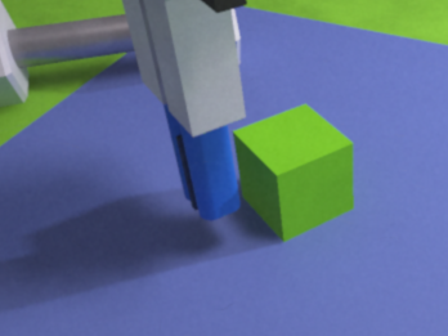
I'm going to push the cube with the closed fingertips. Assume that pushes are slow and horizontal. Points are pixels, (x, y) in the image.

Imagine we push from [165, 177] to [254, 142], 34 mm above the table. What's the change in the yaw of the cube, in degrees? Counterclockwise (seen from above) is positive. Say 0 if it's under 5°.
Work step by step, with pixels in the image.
In the image, it goes mostly right.
The center of mass is at [295, 171]. Projected to the push's height, it's at [293, 152].
The push's line passes above the center of mass.
Pushing right, above the center of mass, turns it clockwise.
Answer: -21
